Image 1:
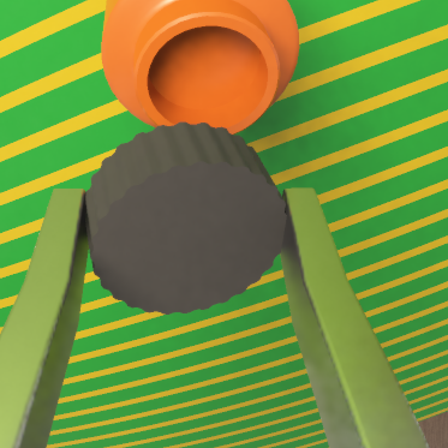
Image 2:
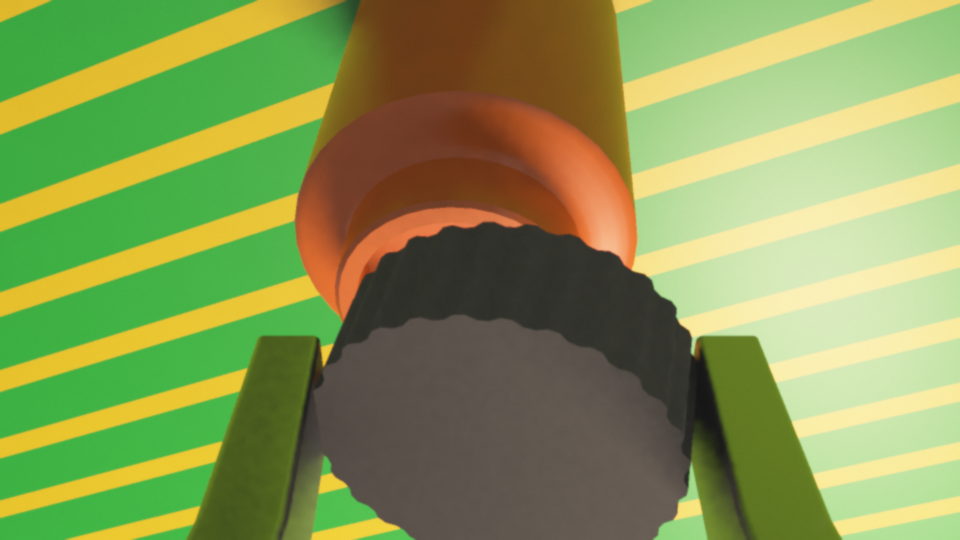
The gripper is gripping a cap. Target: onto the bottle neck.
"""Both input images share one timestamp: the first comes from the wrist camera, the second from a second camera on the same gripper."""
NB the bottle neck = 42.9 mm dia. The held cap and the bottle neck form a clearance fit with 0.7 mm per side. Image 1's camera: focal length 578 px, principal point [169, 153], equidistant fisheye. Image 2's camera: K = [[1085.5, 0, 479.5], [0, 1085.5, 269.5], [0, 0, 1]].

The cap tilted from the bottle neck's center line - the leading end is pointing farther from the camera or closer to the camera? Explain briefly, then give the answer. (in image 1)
Leading end at [177, 202]
10 mm back along its center line: [186, 227]
If it were straight, that would be at [180, 229]
The difference has a component of 0.8 px closer to the camera
At about 2.89 px/mm, that's 0.8 / 2.89 = 0.3 mm
Its tail end leans asin(0.3 / 10) = 2° that way, so its leading end points farther from the camera
So: Farther

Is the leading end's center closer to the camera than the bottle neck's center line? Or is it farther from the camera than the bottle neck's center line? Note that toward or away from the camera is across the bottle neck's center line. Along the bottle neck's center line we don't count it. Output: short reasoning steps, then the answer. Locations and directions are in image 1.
Image 1: leading end at [177, 202], bottle neck at [208, 81]
Image 2: leading end at [518, 360], bottle neck at [458, 305]
Let g be the gap along the axis, d the offset away from image 1's camera, and s the offset to the right in image 1
s ≈ -13.3 mm
In image 1 it looks 28.9 mm out along the axis: 0.5 g + 0.86 d + 0.07 s = 28.9
In image 2 it looks 6.6 mm out along the axis: 0.65 g - 0.74 d + 0.18 s = 6.6
Solving: g = 32.1 mm, d = 16.0 mm
So: Farther
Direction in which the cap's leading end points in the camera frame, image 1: [-0.20, -0.54, 0.81]
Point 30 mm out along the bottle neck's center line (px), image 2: [444, 435]
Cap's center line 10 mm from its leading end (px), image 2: [505, 414]
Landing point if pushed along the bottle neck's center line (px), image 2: [524, 223]
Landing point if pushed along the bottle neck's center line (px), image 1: [170, 133]
